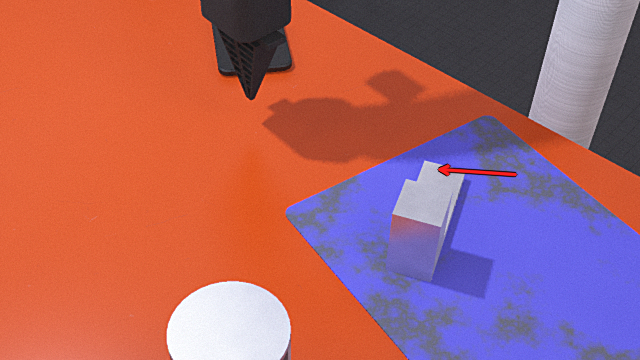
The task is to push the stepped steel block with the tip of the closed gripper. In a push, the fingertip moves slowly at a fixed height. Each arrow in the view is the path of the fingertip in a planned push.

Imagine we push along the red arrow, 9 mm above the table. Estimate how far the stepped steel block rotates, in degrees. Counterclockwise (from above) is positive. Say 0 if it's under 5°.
13
